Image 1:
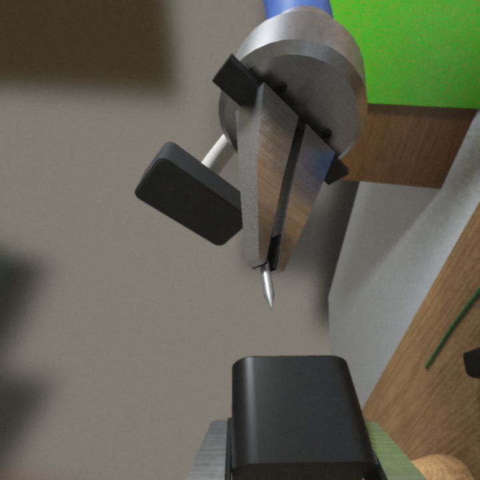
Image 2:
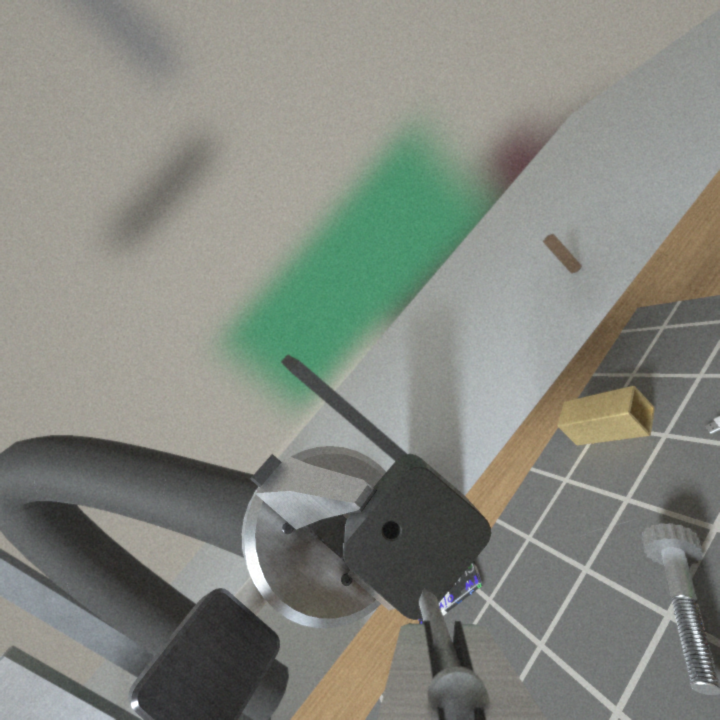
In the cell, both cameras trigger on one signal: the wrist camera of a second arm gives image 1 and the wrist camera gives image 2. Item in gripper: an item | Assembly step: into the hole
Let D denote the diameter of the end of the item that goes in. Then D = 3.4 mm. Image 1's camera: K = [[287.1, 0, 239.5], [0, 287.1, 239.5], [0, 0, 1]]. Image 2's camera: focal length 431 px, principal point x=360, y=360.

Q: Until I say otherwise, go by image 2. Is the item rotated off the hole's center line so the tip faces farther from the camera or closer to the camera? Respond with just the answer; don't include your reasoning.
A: Farther
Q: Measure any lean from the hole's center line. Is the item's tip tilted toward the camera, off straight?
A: No.
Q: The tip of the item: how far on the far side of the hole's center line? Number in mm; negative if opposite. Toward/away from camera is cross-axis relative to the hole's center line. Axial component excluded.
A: 4.2
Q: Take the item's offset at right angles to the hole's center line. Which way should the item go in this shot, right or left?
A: It should go left.
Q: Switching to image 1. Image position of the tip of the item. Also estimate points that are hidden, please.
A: x=271, y=308
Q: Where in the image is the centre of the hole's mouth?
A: x=258, y=382
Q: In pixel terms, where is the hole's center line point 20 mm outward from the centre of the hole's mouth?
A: x=254, y=315
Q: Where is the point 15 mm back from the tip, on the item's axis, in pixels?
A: x=265, y=273
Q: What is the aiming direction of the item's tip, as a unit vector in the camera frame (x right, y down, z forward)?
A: [0.04, 0.64, -0.76]
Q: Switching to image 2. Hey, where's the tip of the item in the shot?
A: x=424, y=589
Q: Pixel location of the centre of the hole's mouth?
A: x=391, y=530
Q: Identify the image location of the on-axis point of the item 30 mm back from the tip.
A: x=458, y=702
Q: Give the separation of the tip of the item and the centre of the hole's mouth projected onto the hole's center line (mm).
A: 23.0 mm
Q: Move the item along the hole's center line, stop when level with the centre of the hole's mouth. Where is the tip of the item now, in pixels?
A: x=410, y=543
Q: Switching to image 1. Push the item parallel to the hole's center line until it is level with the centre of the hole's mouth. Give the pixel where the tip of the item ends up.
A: x=280, y=382
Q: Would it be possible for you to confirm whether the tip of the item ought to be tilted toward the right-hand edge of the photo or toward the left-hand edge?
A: It ought to be tilted toward the left-hand edge.
